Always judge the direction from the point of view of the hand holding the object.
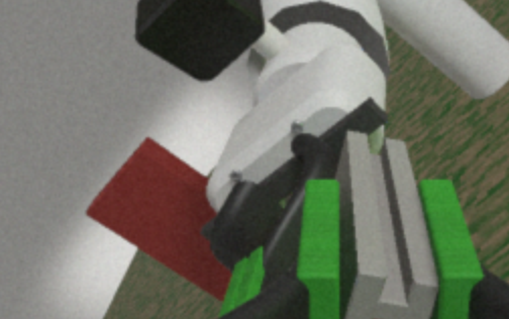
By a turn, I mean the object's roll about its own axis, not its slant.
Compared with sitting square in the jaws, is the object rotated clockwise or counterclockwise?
clockwise
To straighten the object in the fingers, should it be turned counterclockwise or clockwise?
counterclockwise
